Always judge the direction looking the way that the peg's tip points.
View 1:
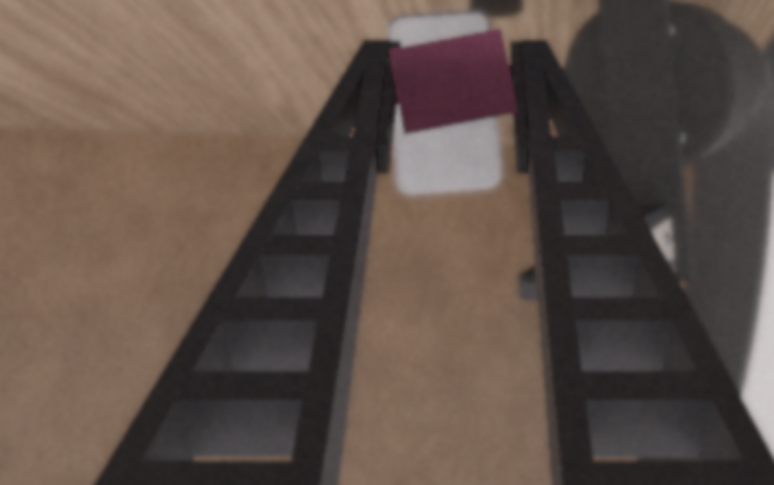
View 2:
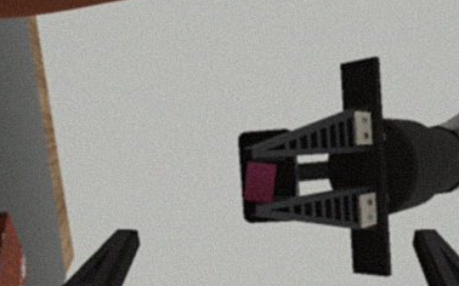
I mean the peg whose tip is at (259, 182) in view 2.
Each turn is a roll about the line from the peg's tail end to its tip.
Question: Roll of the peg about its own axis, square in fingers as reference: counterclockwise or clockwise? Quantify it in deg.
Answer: counterclockwise, 11 degrees
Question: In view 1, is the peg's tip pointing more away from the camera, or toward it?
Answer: away
